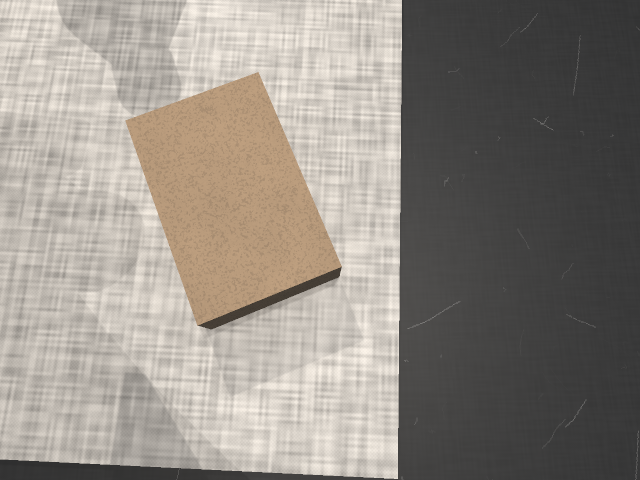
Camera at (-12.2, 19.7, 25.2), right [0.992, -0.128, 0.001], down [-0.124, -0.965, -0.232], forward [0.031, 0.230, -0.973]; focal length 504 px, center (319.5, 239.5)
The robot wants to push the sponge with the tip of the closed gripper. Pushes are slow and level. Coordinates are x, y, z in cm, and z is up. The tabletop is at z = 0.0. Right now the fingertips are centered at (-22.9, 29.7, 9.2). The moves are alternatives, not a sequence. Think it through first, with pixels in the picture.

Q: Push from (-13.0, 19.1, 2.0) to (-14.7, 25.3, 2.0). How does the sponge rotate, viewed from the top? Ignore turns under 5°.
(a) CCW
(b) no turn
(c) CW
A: Center of mass: (234, 200)
Path: (303, 376) to (252, 245)
The line of the push goes through the center of mass.
That leaves almost no lever to turn it.
Answer: b

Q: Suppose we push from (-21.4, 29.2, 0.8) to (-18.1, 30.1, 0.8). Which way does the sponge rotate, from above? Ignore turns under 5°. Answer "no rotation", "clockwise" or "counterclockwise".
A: Center of mass: (234, 200)
Path: (116, 193) to (180, 169)
Looking along the push, its line passes 2.9 cm left of the center of mass.
Pushing on the left turns it clockwise.
Answer: clockwise

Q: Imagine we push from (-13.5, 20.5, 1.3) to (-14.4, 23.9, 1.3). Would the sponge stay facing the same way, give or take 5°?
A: Center of mass: (234, 200)
Path: (291, 345) to (263, 275)
The line of the push goes through the center of mass.
That leaves almost no lever to turn it.
Answer: Yes.

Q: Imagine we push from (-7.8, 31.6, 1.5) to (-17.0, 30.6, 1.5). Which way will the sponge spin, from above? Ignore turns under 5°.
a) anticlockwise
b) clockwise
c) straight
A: Center of mass: (234, 200)
Path: (376, 112) to (198, 153)
Looking along the push, its line passes 2.9 cm right of the center of mass.
Pushing on the right turns it counterclockwise.
Answer: a

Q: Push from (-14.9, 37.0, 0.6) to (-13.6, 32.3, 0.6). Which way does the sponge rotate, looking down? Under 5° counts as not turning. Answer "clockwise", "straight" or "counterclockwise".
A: Center of mass: (234, 200)
Path: (232, 46) to (263, 121)
Looking along the push, its line passes 2.9 cm left of the center of mass.
Pushing on the left turns it clockwise.
Answer: clockwise
